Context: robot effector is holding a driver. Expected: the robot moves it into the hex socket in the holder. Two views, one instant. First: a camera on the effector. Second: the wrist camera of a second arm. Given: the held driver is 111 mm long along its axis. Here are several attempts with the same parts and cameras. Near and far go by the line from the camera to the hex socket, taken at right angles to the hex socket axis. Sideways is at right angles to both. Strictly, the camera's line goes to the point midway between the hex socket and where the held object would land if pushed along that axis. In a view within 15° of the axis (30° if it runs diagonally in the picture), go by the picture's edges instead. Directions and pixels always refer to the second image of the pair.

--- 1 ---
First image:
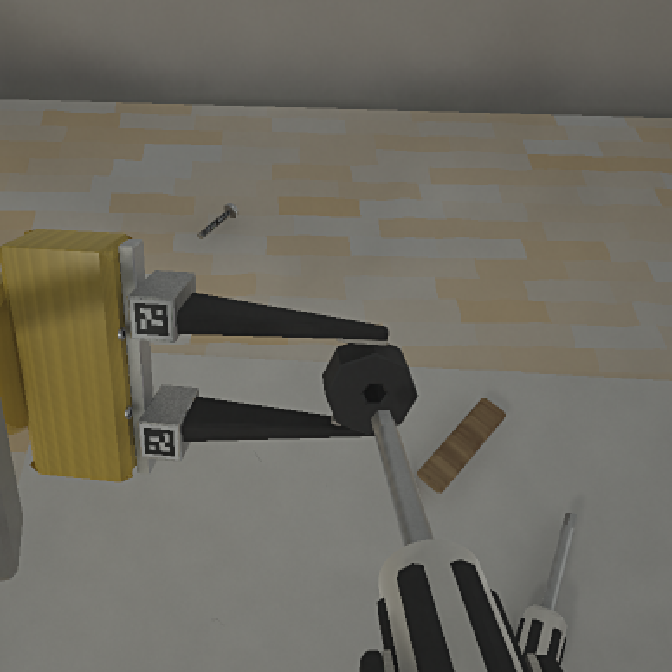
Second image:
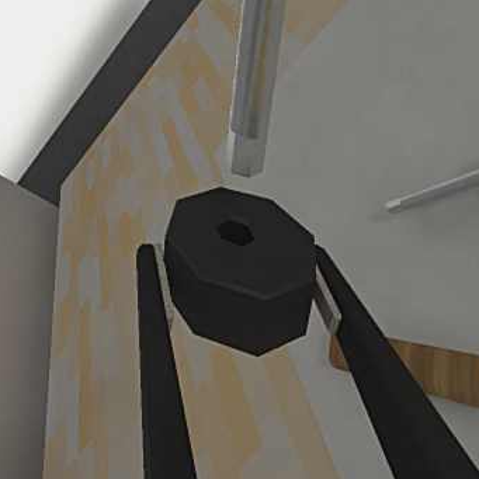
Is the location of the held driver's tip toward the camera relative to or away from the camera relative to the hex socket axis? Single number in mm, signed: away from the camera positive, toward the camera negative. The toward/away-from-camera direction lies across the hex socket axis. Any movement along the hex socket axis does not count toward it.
0.0
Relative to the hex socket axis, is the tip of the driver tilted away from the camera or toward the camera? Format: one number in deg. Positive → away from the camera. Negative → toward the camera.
0
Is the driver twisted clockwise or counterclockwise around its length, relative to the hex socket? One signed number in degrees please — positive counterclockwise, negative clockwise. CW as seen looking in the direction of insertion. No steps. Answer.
0
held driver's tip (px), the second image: [243, 168]

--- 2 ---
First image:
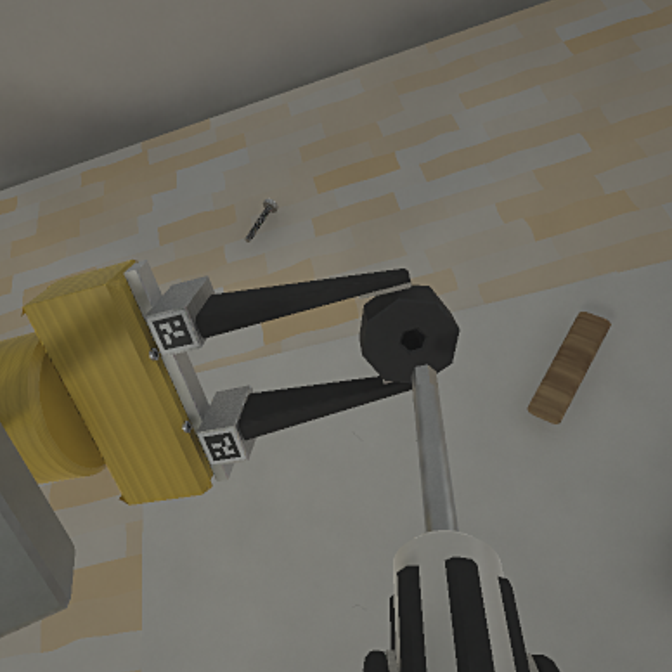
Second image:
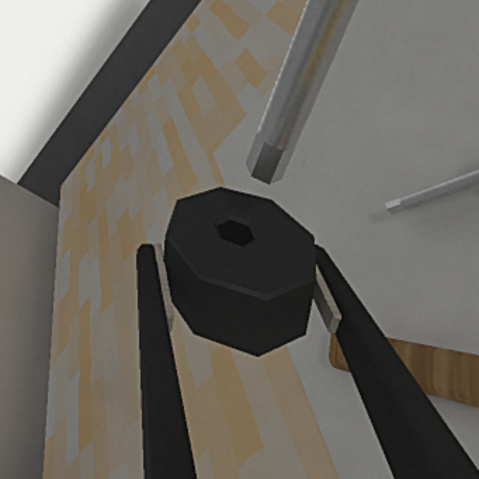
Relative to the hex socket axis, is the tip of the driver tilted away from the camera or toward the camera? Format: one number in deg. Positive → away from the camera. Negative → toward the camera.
3
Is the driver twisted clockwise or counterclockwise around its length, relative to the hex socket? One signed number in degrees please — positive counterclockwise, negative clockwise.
1
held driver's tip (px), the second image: [262, 172]

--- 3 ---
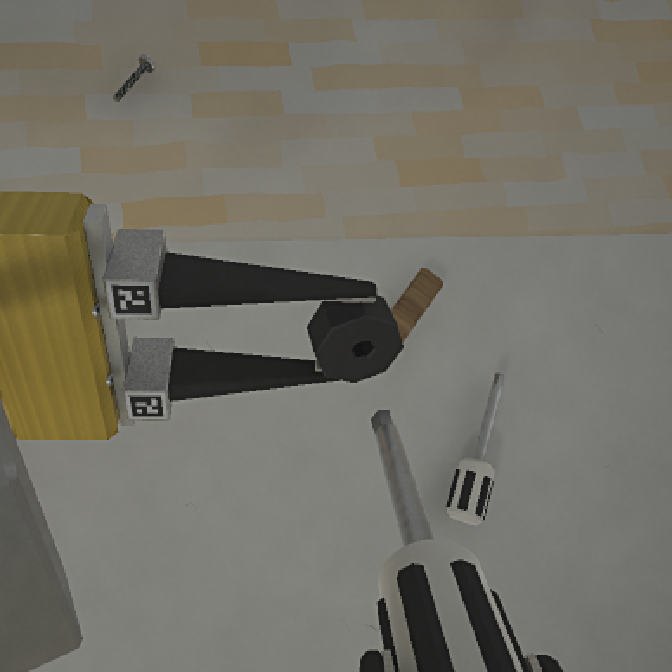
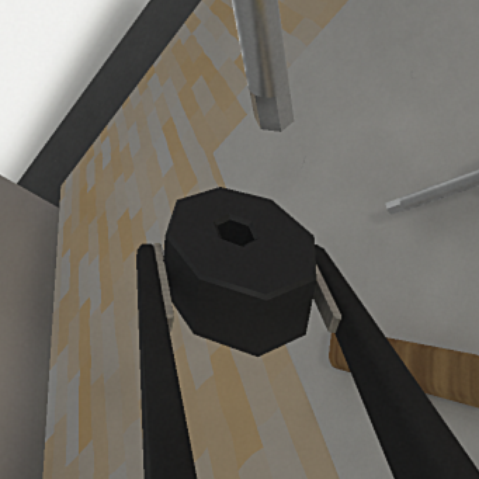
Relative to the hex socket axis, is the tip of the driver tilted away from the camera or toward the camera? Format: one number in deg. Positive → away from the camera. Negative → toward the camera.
16
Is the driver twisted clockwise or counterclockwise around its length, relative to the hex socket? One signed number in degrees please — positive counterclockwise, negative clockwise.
0
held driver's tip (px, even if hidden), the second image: [274, 120]

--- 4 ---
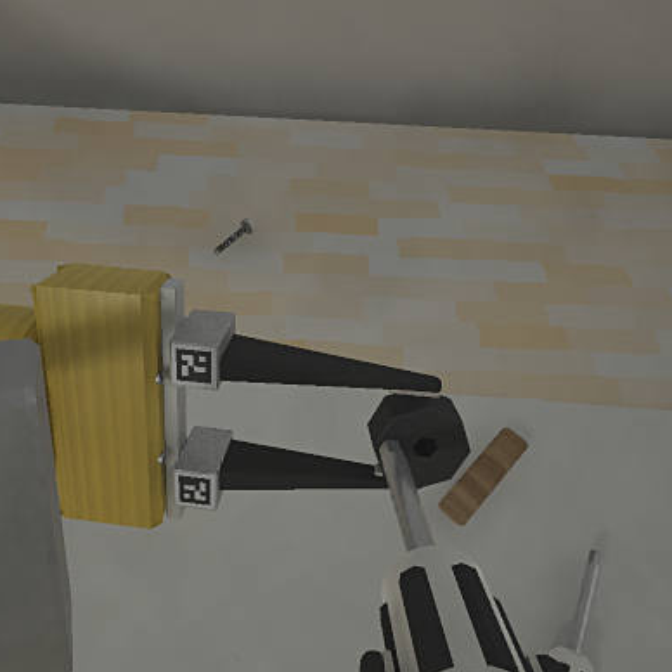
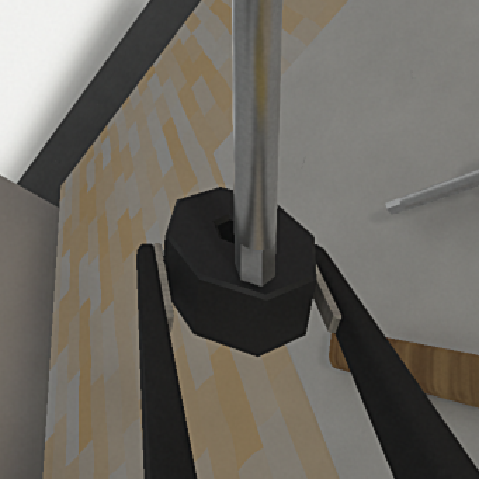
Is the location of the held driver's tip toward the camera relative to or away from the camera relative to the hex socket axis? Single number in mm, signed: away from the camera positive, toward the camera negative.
-11.6
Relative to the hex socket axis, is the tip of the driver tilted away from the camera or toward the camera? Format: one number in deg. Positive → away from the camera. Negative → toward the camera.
5
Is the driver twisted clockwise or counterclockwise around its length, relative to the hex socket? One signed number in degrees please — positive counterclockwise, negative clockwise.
1
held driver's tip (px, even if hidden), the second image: [254, 271]

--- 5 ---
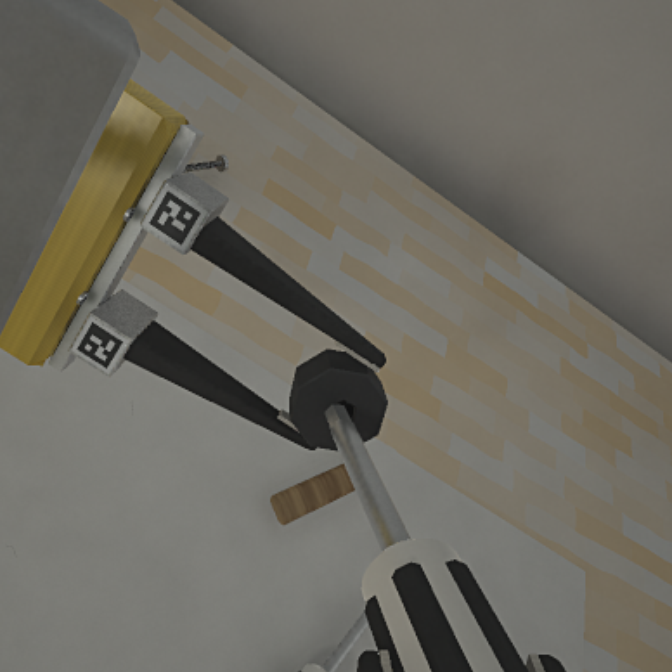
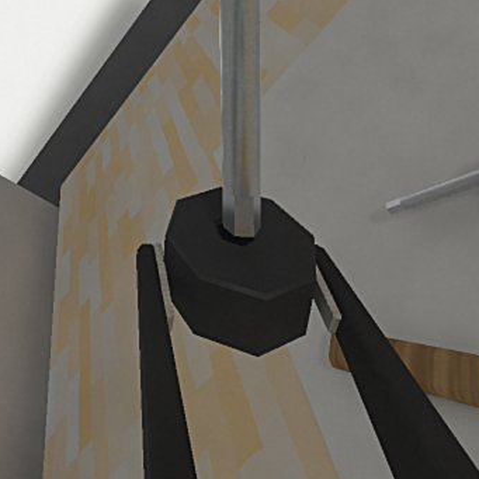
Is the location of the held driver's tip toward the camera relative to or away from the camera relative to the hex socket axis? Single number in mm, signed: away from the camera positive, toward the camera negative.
-3.5
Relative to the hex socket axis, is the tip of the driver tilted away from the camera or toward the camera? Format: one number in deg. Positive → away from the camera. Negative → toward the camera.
-7
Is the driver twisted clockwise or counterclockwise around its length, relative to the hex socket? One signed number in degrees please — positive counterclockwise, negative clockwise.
21
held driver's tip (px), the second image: [241, 228]

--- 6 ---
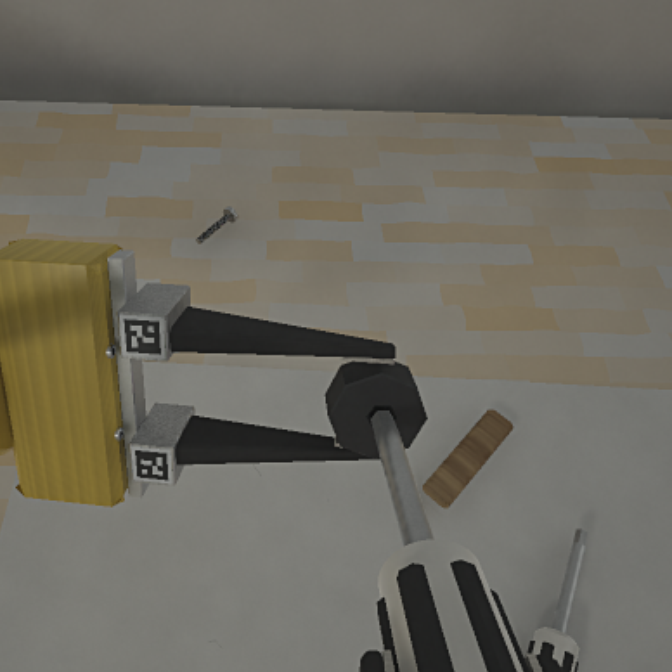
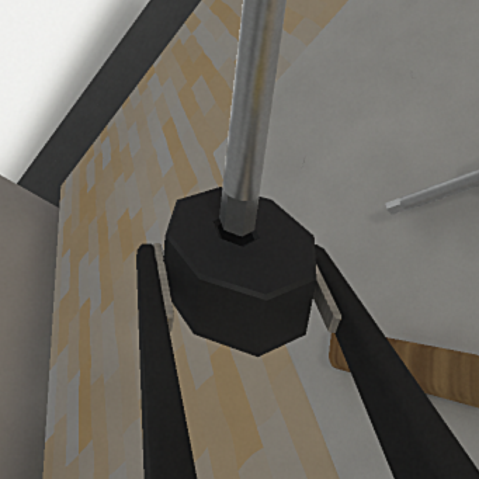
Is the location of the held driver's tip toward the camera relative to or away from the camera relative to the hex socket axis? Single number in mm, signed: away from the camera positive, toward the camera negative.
0.0
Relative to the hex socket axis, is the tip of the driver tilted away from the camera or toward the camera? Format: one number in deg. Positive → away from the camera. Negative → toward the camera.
0
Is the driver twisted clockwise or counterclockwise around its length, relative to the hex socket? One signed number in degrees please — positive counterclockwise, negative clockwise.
0
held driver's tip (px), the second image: [236, 225]
